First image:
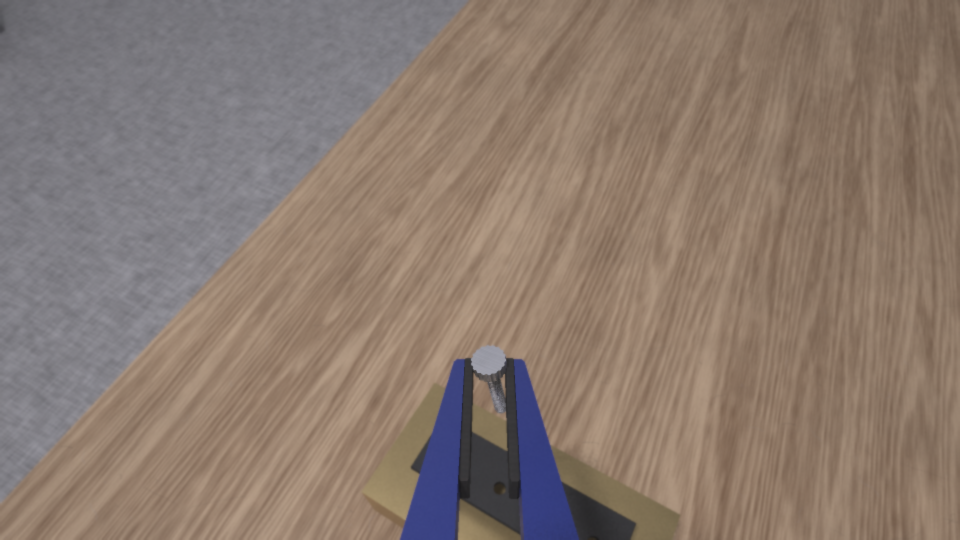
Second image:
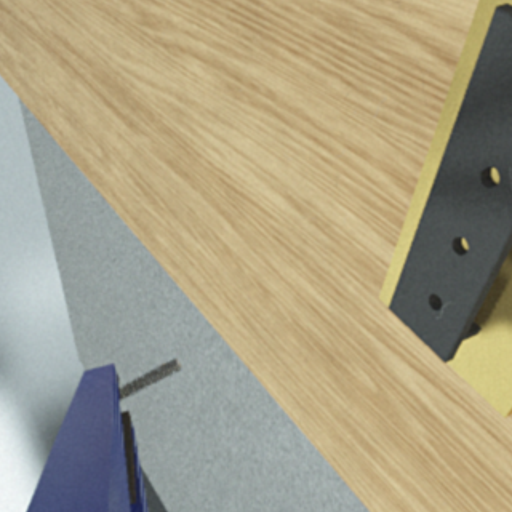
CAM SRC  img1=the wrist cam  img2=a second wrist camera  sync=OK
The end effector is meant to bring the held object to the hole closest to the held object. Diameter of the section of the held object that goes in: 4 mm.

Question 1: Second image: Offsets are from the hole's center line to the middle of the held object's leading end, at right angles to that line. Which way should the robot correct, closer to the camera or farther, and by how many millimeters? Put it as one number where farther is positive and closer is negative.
-0.7 mm
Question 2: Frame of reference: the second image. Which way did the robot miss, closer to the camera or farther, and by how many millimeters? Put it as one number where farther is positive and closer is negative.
+0.7 mm
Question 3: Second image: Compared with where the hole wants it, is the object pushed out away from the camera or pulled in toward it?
Pushed out
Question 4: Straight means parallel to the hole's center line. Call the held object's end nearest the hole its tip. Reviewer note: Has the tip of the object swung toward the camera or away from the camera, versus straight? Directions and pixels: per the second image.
The tip has swung 9.1° toward the camera.
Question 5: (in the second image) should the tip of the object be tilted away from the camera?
yes
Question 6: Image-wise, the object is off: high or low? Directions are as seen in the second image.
Low
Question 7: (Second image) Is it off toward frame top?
No
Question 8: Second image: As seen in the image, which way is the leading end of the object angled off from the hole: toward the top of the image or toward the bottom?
top
